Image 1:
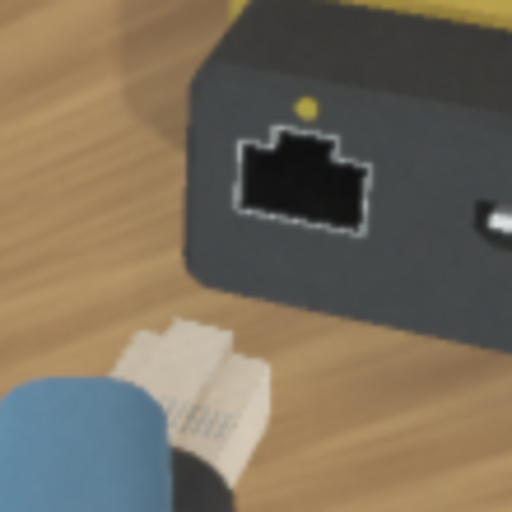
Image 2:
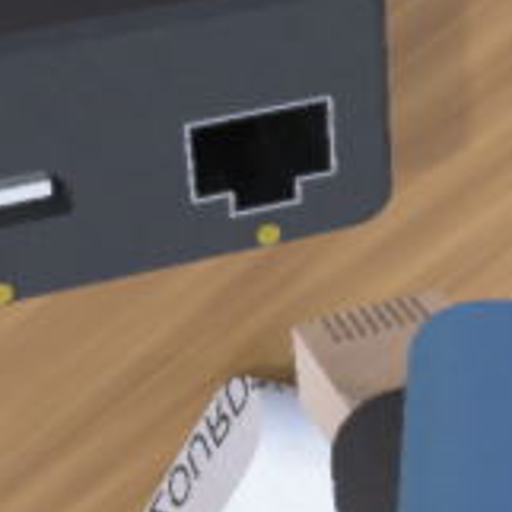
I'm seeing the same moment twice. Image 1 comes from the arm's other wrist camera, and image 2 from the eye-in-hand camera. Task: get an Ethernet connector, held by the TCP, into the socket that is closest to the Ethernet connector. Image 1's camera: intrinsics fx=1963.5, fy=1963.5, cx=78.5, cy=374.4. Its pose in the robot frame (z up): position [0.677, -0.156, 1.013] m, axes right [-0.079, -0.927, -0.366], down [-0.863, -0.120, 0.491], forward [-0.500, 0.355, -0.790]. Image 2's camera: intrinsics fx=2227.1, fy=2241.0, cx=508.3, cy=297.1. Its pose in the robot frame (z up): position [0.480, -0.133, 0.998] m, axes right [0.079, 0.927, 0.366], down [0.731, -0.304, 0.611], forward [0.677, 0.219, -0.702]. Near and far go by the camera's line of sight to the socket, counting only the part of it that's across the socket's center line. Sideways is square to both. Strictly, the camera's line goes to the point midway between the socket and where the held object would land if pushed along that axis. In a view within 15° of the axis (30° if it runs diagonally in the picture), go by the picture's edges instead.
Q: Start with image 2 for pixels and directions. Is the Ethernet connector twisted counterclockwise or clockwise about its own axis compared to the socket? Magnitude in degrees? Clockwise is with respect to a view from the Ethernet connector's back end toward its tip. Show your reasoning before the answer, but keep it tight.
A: Across its tip, its midline runs from [294, 361] to [439, 323]
Matched to the socket, that would run from [294, 361] to [439, 323]
So it's rolled about 0°
=> 0°
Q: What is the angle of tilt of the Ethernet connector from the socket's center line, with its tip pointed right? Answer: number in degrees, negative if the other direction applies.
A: -4
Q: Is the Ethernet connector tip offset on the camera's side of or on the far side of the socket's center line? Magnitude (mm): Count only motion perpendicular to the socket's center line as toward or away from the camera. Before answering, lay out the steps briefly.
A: Image 2: tip at [367, 342], socket at [261, 149]
Image 1: tip at [205, 373], socket at [301, 187]
Let g be the gap along the axis, d the offset away from image 2's camera, and s the offset to the right in image 2
s ≈ -0.1 mm
In image 2 it looks 16.4 mm out along the axis: 0.57 g + 0.82 d = 16.4
In image 1 it looks 17.4 mm out along the axis: 0.55 g - 0.61 d + 0.57 s = 17.4
Solving: g = 30.4 mm, d = -1.2 mm
=> Camera's side, 1.2 mm
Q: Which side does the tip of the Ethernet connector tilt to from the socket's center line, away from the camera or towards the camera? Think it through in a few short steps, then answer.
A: If it were straight, the Ethernet connector would be seen about 41° from end-on
It's seen about 37° from end-on
Its back end leans 41 - 37 = 4° towards the camera, so its tip points away from the camera
=> Away
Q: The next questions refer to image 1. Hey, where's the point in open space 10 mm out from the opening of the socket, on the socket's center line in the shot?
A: [270, 240]
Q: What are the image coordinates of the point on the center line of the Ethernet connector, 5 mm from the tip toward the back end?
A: [183, 411]
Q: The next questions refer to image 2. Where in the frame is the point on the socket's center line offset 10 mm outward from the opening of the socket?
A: [295, 211]
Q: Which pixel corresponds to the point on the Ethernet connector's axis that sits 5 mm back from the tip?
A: [392, 375]
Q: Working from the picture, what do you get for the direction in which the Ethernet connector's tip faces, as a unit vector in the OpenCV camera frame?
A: [-0.40, -0.47, 0.79]
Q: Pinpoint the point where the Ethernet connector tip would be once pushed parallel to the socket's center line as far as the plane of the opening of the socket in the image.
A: [254, 139]
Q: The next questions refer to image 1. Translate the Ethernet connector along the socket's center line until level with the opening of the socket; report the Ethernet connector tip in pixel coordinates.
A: [306, 198]
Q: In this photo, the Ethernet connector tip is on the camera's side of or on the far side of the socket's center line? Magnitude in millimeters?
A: Far side, 0.8 mm
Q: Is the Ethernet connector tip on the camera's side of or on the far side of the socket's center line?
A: Far side
